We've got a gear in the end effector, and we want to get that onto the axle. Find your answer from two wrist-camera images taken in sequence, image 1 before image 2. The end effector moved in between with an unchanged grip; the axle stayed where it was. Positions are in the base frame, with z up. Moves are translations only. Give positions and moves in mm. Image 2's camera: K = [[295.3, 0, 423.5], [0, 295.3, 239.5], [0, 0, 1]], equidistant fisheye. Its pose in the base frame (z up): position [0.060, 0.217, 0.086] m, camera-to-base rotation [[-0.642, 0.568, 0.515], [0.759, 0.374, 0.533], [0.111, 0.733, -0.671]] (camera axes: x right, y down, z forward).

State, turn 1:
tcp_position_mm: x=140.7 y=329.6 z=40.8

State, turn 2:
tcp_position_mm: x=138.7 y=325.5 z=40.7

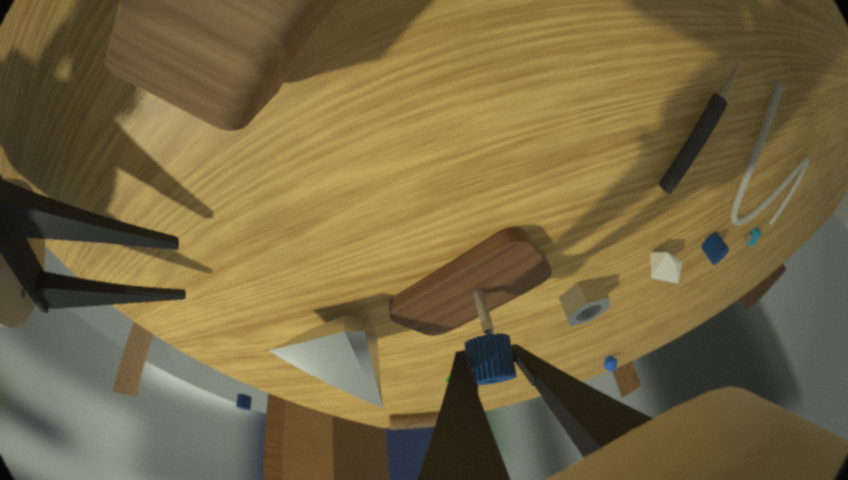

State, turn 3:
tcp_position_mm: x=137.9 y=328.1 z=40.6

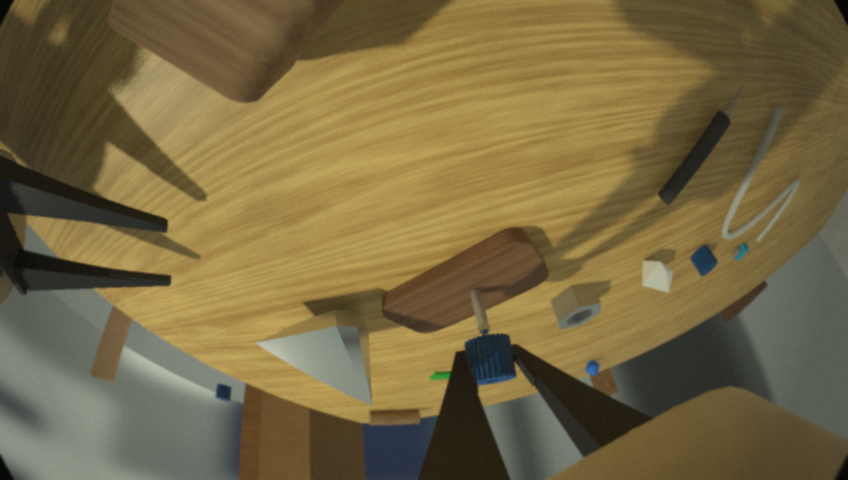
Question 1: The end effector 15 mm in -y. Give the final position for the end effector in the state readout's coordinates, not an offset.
x=137.9 y=313.1 z=40.6
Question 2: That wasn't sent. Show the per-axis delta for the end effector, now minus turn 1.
x=-2.8 y=-1.5 z=-0.2
